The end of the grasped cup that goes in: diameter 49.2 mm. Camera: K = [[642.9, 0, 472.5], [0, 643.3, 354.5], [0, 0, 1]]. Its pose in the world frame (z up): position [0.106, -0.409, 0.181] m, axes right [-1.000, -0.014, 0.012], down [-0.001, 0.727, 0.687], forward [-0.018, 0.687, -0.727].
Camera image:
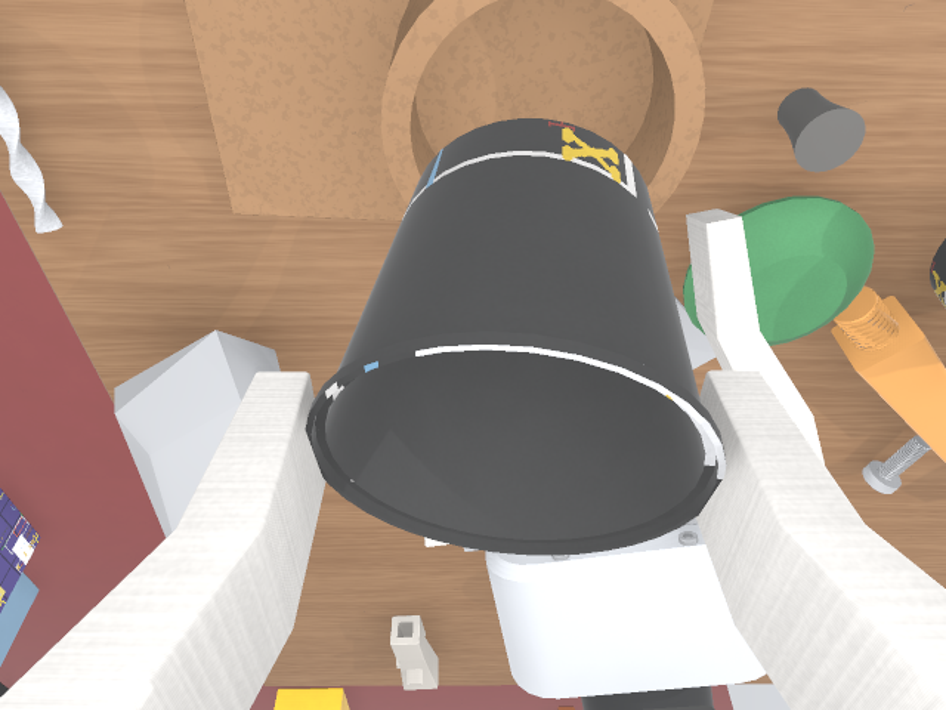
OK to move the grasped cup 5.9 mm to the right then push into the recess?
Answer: No. Swing the grasped cup's tail end 9° to the right and 6° nearer to the camera, pivoting on its leading end. Then make that move, and slide it straight in.
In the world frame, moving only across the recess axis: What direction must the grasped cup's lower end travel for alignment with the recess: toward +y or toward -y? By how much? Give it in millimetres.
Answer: -y, 5.8 mm
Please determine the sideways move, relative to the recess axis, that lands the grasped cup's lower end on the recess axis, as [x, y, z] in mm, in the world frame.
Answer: [-4.7, -5.8, 0.0]
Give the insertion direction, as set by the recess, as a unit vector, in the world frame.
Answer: [0.00, 0.00, -1.00]
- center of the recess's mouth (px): x=541, y=135
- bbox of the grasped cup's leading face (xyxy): [413, 118, 650, 306]
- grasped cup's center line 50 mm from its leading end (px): x=512, y=429
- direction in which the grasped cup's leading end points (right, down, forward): [0.11, -0.78, 0.62]
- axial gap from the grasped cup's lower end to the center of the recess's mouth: 30.5 mm
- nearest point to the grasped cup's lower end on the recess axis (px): x=555, y=201
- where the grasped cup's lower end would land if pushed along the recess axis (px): x=520, y=157
